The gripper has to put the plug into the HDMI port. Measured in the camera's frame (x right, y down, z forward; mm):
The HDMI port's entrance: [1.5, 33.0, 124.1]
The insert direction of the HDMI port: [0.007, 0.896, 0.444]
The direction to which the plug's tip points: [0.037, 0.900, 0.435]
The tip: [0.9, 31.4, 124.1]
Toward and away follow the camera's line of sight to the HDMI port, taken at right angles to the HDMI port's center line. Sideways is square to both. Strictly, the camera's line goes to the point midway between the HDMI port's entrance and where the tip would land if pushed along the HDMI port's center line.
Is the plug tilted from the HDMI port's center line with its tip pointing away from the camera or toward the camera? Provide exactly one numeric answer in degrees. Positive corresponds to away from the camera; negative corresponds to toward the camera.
-1

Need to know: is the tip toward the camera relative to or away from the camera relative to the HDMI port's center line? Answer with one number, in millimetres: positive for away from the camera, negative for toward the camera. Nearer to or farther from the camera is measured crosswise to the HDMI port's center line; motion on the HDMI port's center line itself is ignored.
0.6

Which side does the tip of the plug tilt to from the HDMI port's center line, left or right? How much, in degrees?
2 deg right

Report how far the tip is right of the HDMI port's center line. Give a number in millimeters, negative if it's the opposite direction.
-0.5
